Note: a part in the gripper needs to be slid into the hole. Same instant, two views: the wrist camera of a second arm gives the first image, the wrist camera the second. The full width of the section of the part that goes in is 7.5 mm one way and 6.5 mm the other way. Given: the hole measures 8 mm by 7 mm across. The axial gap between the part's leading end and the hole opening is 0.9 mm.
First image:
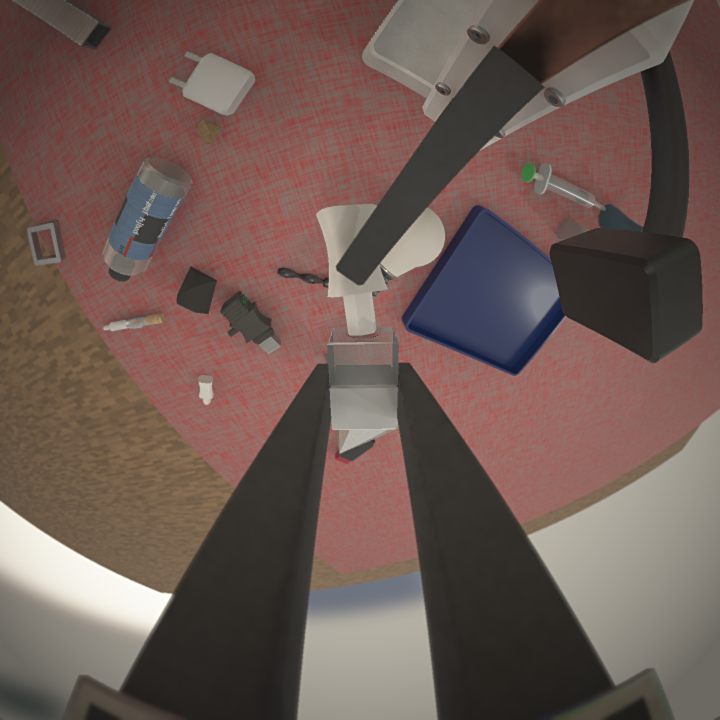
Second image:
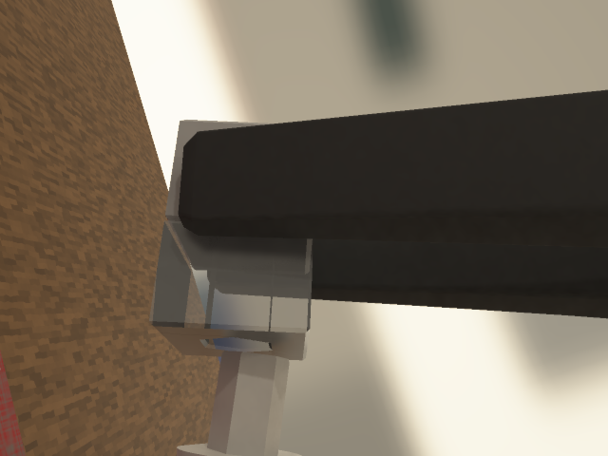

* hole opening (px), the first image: [362, 334]
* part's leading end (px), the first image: [362, 332]
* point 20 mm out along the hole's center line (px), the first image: [361, 255]
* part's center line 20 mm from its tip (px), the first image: [351, 252]
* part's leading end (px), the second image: [256, 354]
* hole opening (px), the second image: [237, 345]
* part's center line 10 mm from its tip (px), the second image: [242, 451]
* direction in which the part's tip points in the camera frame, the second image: [0.12, -0.95, 0.28]
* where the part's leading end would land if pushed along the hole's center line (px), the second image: [257, 346]
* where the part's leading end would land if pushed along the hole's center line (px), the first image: [362, 336]
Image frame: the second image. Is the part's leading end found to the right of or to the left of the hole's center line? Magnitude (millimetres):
2.2 mm right
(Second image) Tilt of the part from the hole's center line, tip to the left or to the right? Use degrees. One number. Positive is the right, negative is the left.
4
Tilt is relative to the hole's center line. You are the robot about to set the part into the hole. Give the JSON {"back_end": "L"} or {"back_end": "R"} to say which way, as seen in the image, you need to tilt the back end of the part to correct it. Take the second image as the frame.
{"back_end": "R"}
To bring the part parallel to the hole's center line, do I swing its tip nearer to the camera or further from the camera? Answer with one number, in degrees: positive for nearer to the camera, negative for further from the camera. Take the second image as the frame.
-7
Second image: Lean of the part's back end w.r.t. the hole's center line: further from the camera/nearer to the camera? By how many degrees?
7 degrees further
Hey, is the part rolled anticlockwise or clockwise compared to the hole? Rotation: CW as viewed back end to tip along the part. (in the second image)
anticlockwise
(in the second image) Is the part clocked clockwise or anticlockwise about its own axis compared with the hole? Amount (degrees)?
21 degrees anticlockwise
